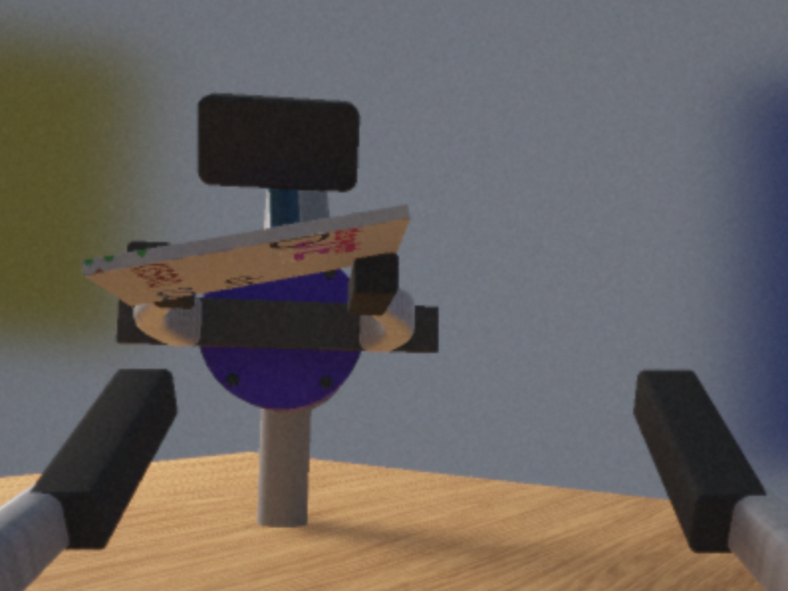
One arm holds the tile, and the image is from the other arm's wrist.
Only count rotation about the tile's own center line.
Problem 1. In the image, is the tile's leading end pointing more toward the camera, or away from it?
toward

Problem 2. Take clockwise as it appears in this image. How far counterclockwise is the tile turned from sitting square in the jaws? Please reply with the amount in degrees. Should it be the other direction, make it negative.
13
